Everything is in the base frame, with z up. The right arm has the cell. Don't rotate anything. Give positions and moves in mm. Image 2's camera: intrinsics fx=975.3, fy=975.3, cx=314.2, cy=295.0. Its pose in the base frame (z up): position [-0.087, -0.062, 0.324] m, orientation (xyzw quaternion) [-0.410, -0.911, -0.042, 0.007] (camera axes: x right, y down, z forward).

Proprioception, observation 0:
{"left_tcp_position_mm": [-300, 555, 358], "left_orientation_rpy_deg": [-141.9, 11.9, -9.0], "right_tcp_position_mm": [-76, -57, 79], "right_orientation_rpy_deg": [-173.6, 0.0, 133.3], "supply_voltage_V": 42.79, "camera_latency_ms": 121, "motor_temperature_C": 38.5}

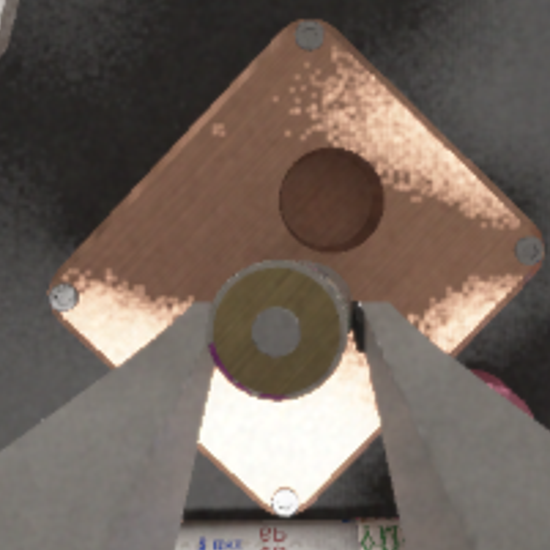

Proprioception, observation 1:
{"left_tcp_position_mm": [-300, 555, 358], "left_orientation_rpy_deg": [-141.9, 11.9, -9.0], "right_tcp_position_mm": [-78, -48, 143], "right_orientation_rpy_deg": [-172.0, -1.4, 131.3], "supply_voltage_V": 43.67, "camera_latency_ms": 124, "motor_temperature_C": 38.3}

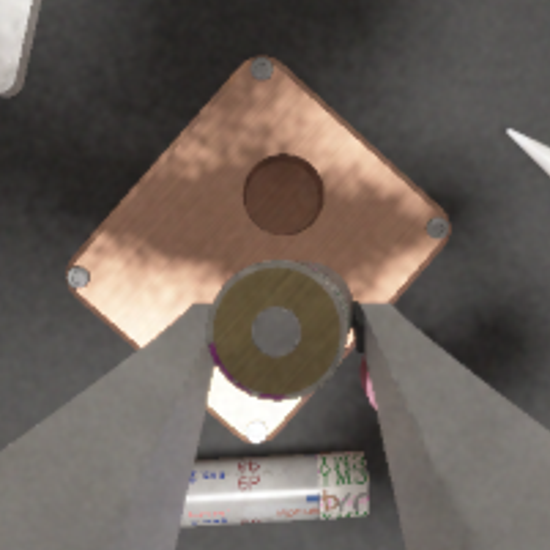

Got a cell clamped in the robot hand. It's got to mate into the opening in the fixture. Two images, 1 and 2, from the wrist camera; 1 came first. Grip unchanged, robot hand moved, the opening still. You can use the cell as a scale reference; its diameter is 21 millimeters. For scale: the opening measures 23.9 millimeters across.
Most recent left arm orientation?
[-141.9, 11.9, -9.0]

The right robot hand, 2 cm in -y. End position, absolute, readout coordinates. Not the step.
[-78, -68, 143]
